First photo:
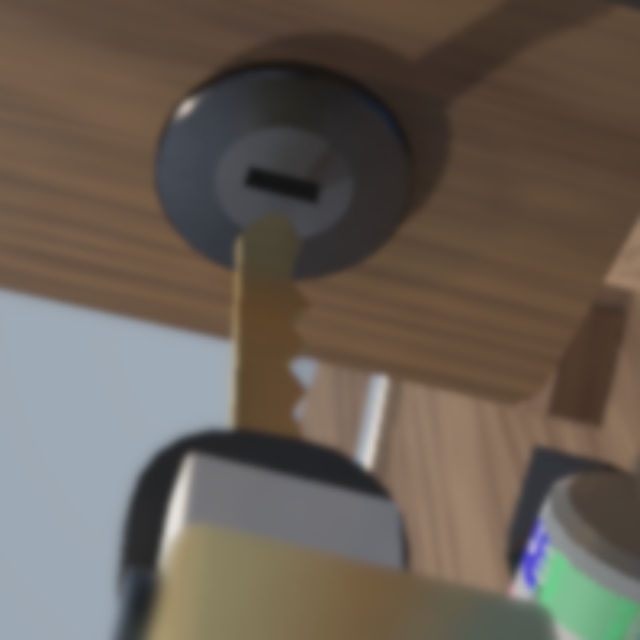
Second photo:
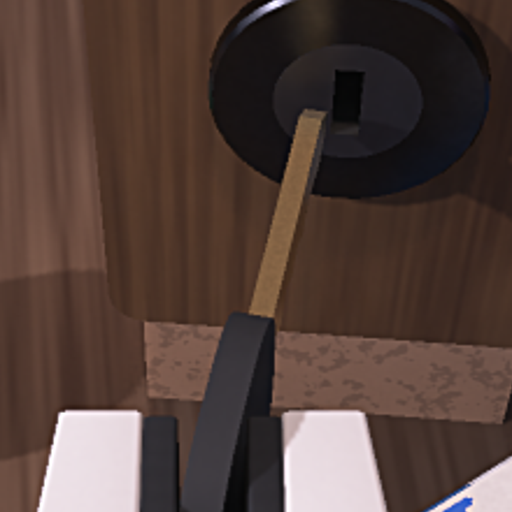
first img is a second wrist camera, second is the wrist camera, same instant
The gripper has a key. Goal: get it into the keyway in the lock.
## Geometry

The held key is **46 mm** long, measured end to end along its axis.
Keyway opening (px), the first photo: [283, 185]
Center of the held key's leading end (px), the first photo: [275, 220]
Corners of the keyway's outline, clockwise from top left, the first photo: [249, 164], [325, 184], [317, 204], [242, 185]
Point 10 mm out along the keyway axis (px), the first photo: [279, 255]
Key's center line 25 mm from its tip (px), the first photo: [270, 449]
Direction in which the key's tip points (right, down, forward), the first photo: [-0.03, -0.75, 0.66]
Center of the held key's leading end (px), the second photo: [315, 119]
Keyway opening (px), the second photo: [347, 103]
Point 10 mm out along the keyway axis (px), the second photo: [341, 189]
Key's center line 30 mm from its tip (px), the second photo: [241, 415]
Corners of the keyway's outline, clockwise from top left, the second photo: [335, 69], [365, 71], [358, 135], [330, 133]
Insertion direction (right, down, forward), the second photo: [0.10, -0.84, 0.54]
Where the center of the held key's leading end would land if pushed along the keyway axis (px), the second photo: [317, 101]
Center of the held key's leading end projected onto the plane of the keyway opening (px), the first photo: [276, 206]
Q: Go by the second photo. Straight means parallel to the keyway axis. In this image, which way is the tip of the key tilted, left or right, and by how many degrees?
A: Right, 7 degrees
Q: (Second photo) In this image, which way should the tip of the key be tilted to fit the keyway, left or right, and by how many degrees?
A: Left, 7 degrees
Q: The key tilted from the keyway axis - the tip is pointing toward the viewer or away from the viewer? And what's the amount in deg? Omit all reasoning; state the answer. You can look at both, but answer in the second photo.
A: Toward, 3 degrees
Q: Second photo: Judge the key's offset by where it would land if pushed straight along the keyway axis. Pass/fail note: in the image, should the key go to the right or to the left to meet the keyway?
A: To the right
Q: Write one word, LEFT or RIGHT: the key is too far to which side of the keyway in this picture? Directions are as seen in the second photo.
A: LEFT
